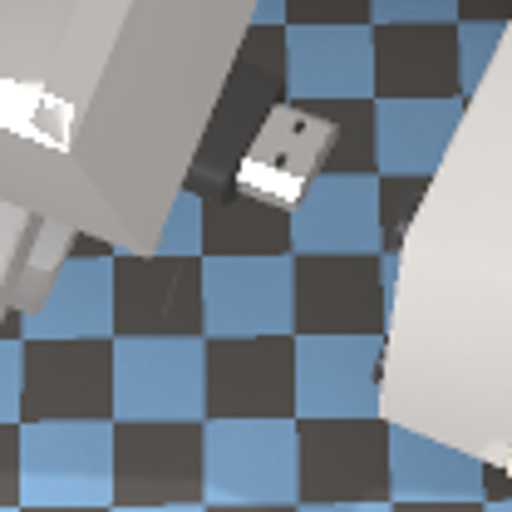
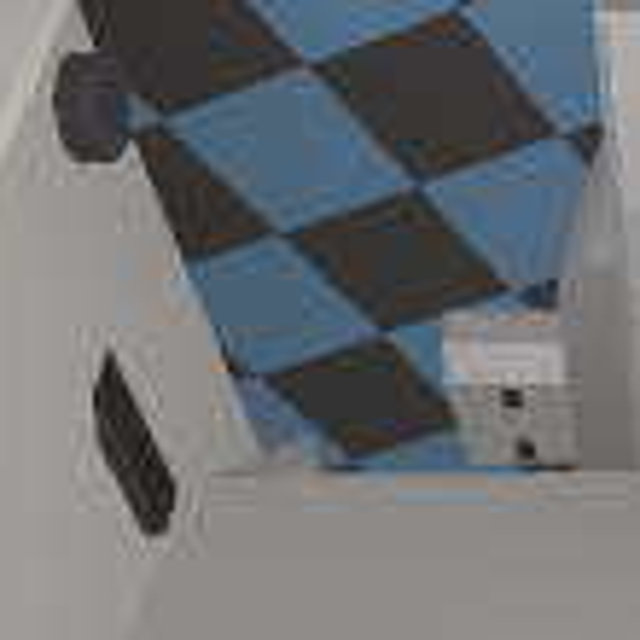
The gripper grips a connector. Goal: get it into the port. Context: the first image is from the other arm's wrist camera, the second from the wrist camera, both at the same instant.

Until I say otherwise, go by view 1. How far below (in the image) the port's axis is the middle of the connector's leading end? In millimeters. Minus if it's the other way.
3.0
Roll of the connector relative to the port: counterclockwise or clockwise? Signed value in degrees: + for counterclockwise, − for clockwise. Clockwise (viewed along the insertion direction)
4.9
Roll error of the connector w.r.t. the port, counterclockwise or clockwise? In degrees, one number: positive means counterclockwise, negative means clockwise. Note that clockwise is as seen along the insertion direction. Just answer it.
4.9
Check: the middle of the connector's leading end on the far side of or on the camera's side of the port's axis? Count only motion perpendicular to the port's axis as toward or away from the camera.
Far side
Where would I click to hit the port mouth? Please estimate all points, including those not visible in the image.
[462, 198]
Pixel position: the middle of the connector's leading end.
[317, 165]
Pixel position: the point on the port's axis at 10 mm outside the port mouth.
[393, 170]
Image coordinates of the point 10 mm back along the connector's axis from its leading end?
[251, 139]
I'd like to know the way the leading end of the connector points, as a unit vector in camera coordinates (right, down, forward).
[0.91, 0.39, -0.14]
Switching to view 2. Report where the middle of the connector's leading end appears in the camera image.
[459, 398]
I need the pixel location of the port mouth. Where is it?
[133, 456]
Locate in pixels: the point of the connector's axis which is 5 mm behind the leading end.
[532, 398]
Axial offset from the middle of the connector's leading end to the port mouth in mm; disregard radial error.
20.7 mm
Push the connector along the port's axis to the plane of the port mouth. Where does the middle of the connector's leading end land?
[151, 394]
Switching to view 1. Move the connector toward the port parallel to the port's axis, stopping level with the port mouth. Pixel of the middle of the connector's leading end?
[456, 220]
